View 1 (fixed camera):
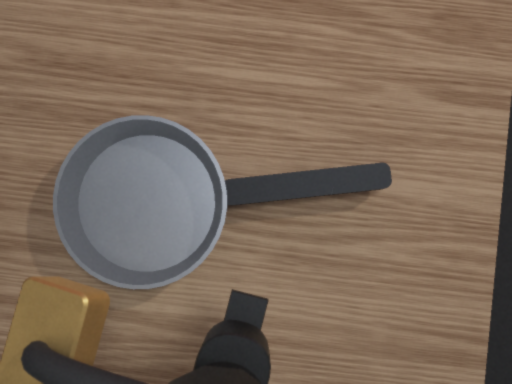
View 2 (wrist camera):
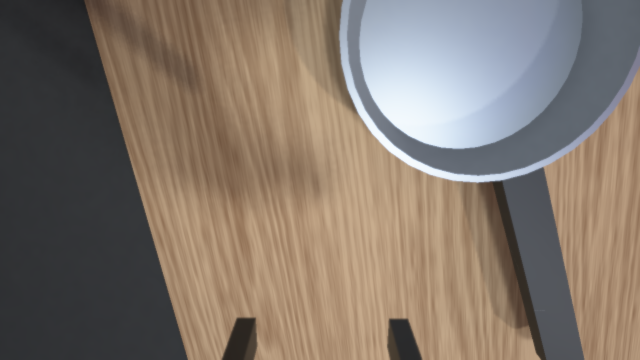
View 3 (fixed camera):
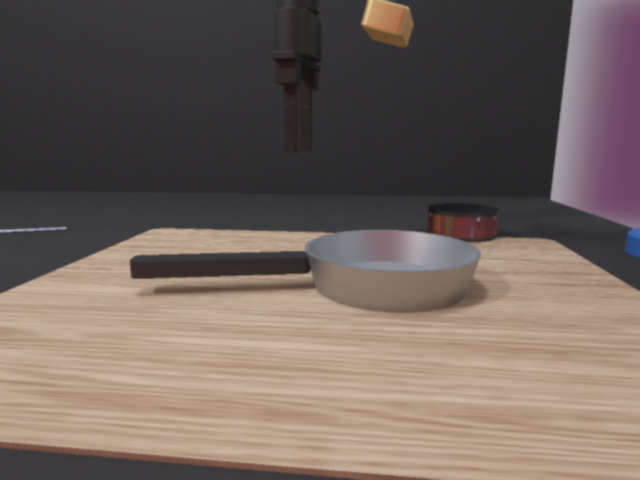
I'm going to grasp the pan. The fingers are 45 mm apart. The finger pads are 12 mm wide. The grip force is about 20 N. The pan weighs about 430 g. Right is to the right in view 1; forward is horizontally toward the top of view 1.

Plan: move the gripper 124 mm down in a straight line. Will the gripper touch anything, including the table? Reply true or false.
true
